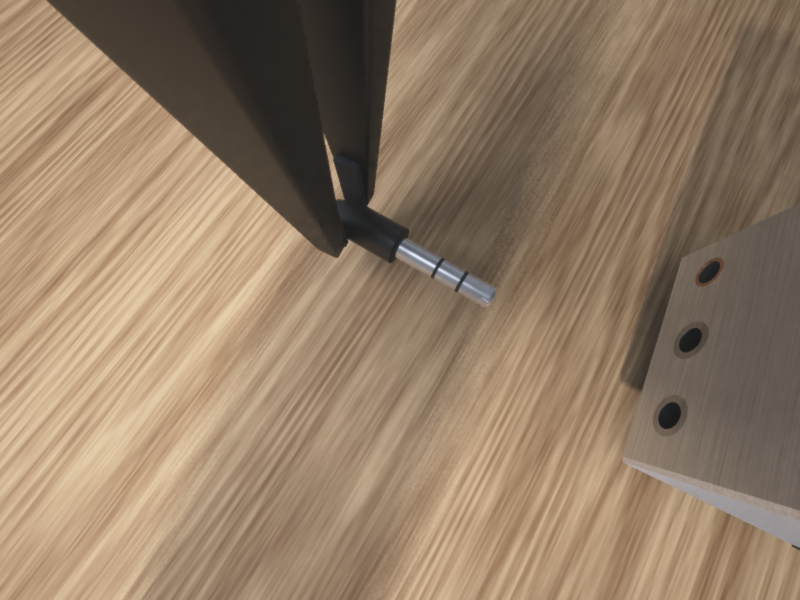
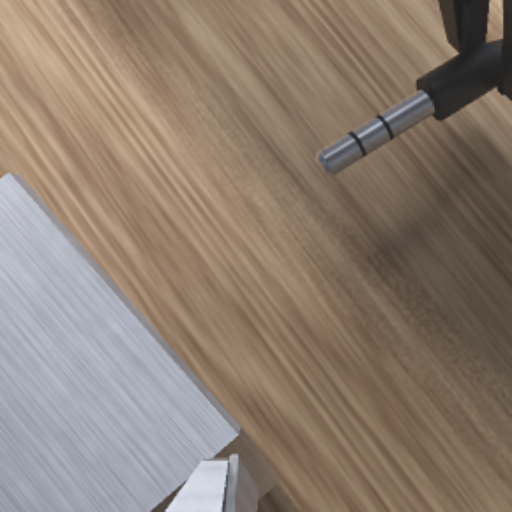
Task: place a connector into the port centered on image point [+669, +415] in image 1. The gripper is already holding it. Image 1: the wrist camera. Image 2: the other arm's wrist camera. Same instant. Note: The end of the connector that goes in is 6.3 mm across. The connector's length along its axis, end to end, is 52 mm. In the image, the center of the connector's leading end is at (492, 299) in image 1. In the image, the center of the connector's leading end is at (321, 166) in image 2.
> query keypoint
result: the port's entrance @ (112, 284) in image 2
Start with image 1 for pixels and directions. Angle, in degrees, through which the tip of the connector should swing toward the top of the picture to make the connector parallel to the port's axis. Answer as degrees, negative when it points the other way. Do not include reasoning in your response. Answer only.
5.3

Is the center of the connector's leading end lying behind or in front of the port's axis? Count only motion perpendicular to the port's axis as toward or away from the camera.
Behind

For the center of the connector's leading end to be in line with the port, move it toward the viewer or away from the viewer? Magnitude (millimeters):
2.9 mm toward

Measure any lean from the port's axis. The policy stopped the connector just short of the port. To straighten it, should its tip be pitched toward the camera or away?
Its tip should be pitched away from the camera.

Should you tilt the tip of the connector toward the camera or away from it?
away
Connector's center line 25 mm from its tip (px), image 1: (413, 254)
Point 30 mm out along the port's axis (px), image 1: (554, 362)
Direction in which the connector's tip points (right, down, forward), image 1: [0.85, 0.50, -0.18]
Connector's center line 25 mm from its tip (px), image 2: (412, 110)
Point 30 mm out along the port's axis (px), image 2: (223, 196)
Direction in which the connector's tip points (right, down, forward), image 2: [-0.80, 0.54, -0.26]
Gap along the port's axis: 50.6 mm
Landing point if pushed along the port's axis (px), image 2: (137, 313)
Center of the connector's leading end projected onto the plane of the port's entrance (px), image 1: (677, 383)

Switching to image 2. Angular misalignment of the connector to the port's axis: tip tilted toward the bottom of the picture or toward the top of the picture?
Up
